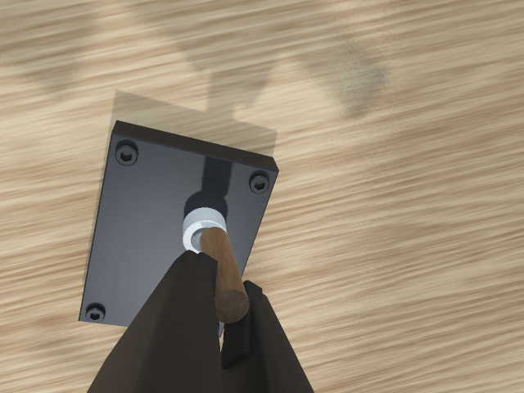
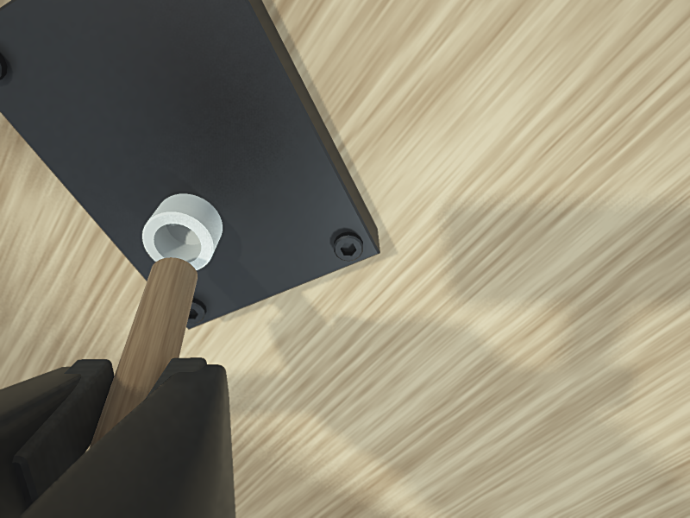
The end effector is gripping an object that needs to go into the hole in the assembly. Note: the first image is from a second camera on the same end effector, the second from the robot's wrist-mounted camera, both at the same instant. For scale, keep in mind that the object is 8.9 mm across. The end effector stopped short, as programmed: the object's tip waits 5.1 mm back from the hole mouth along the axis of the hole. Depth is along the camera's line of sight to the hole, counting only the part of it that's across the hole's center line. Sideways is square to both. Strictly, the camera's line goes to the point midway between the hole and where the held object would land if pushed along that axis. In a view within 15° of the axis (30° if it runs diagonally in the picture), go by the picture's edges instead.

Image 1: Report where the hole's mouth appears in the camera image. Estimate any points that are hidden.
[205, 240]
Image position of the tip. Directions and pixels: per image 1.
[214, 240]
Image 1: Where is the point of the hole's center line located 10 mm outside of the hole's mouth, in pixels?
[206, 258]
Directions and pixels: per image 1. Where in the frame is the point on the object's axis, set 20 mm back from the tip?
[221, 269]
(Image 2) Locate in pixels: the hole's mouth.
[177, 244]
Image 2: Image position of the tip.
[174, 274]
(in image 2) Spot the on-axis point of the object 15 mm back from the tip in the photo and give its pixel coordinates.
[157, 332]
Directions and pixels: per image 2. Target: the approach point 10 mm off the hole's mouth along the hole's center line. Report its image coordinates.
[161, 271]
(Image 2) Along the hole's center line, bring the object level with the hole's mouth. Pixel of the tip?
[182, 260]
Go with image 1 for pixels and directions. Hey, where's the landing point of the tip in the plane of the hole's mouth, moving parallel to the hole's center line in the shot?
[213, 231]
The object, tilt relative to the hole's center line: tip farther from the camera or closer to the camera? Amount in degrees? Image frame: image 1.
9 degrees farther
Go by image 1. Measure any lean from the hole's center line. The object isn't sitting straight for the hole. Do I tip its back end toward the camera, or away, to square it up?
Away
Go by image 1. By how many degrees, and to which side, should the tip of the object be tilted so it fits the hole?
3° to the right
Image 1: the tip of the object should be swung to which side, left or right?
right
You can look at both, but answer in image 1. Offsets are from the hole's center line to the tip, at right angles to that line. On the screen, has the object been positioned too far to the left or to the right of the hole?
It has been positioned too far to the right.
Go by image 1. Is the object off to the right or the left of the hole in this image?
The right
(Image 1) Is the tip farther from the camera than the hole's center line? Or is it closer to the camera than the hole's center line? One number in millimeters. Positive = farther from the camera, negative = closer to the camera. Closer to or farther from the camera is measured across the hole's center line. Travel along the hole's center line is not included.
-2.9
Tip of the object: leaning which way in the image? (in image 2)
Left
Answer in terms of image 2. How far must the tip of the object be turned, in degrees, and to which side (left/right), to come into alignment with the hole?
8 degrees, right
